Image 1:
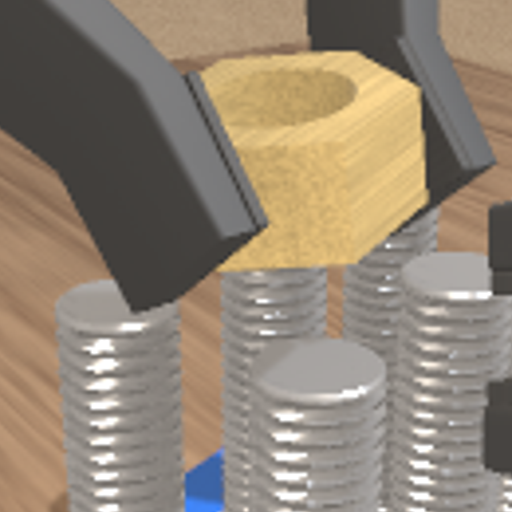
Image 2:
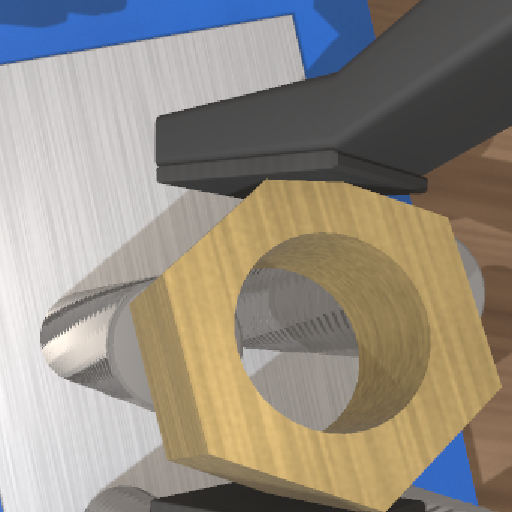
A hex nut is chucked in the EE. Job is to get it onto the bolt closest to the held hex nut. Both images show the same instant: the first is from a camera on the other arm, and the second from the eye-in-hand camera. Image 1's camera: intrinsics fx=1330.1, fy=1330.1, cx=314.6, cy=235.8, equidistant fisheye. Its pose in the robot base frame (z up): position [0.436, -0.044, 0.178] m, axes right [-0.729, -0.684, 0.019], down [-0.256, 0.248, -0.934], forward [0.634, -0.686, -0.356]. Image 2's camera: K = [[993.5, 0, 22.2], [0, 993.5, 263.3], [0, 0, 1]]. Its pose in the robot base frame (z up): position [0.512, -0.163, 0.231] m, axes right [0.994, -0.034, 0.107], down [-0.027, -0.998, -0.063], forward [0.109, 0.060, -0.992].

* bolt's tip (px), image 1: (317, 364)
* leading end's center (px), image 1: (291, 212)
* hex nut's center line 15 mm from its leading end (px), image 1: (279, 110)
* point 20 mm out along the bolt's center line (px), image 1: (320, 229)
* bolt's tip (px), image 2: (177, 344)
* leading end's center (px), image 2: (275, 353)
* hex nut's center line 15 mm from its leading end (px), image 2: (325, 333)
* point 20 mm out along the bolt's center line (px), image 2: (221, 347)
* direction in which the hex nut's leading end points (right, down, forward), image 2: [-0.10, 0.23, 0.97]
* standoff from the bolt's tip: 20.6 mm
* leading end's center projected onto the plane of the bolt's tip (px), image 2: (222, 349)
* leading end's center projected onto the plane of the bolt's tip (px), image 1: (289, 348)

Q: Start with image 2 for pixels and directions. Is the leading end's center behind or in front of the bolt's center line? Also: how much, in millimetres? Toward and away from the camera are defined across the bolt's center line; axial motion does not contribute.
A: behind, 6.4 mm

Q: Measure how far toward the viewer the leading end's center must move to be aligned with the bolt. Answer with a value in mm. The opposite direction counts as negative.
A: 6.4

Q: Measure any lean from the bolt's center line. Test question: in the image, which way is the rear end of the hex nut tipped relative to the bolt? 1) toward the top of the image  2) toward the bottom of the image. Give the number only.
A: 1

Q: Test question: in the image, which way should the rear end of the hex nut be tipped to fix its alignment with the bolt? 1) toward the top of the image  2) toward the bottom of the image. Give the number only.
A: 2

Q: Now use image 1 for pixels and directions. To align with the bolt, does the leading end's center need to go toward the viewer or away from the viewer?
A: toward

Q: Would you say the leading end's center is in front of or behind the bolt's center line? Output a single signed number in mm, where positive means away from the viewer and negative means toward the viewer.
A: 5.1
